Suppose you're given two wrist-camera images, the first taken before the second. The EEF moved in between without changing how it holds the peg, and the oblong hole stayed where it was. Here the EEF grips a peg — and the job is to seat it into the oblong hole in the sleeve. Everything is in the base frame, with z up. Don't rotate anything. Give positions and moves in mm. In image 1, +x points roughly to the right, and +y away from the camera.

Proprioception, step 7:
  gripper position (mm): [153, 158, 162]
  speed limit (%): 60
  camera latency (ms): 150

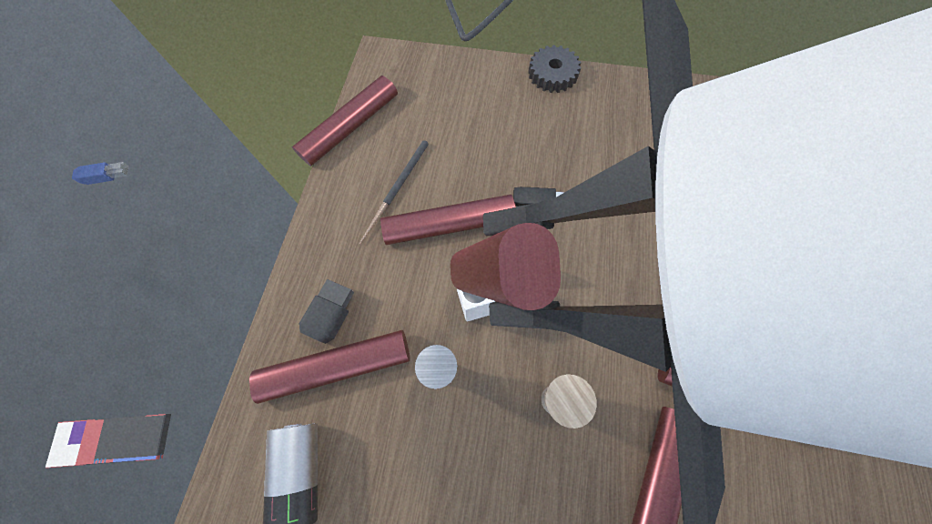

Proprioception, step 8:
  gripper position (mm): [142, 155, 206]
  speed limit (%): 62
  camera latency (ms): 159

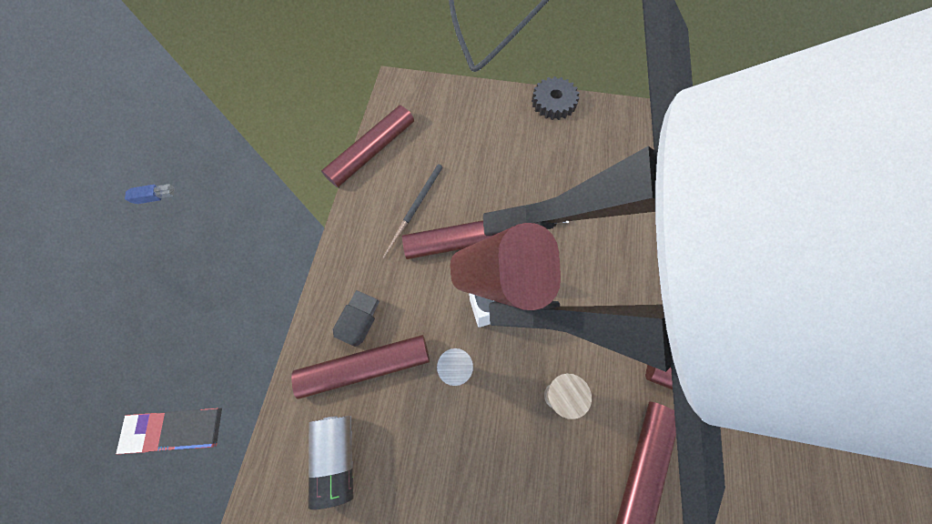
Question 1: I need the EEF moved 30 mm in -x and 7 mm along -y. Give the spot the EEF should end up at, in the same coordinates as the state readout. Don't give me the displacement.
[112, 148, 206]
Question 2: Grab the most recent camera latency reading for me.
159 ms
